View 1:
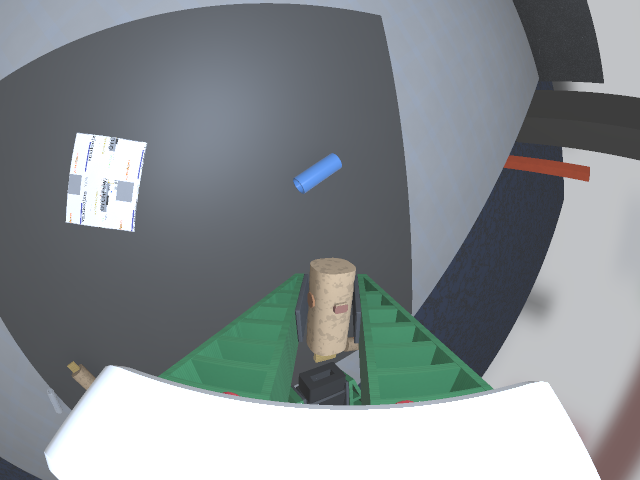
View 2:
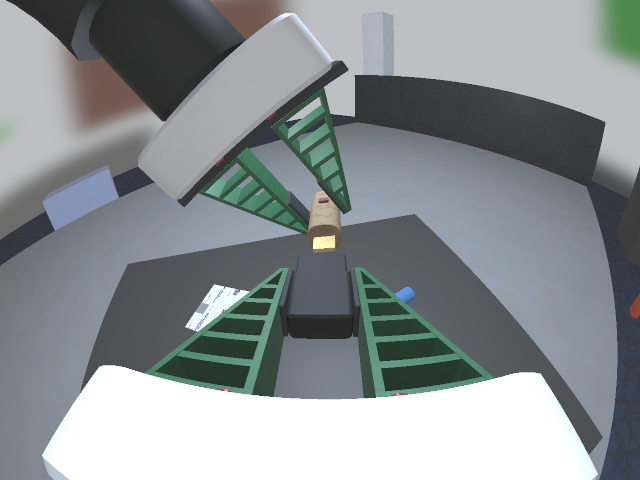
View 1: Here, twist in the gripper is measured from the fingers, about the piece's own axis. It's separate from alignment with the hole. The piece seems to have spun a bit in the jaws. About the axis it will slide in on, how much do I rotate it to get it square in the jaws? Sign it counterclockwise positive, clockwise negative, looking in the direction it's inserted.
-28.9°

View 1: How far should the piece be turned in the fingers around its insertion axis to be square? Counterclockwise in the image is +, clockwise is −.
-28.9°

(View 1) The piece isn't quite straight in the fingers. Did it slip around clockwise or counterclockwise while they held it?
It slipped around counterclockwise, 28.9 degrees.

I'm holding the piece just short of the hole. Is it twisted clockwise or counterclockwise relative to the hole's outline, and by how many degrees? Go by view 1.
Clockwise, 6.5 degrees.

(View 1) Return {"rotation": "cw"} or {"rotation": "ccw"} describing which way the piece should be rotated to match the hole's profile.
{"rotation": "ccw"}

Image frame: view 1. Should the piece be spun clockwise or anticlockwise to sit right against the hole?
anticlockwise
